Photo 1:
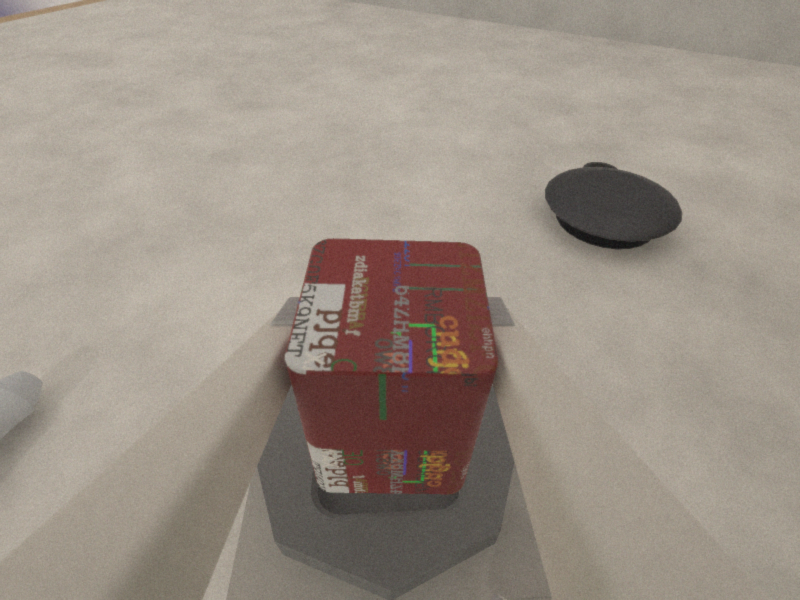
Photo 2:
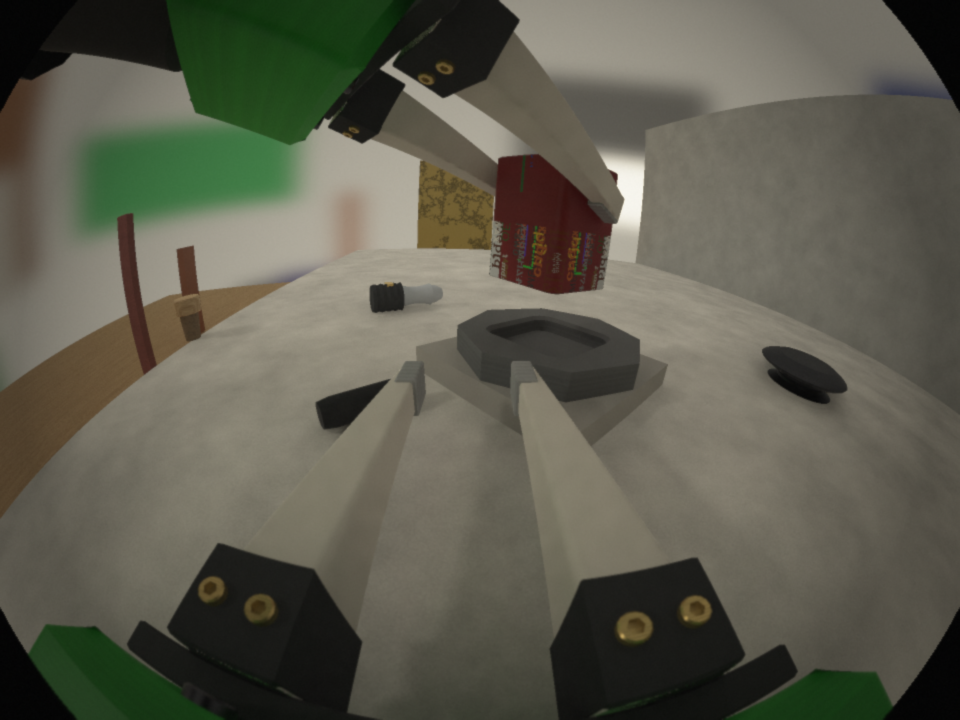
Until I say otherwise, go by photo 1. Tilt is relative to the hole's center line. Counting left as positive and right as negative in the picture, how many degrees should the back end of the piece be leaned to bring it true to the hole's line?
2°

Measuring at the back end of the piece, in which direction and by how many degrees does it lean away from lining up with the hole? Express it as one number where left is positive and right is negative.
-2°

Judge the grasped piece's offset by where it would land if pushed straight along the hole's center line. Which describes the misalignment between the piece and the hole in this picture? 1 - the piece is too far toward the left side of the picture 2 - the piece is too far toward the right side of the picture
2

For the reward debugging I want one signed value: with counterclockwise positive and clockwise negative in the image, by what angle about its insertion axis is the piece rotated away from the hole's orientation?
-3°

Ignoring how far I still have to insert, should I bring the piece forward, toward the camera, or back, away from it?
I should bring it back.

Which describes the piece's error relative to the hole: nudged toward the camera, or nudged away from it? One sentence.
It's nudged toward the camera.
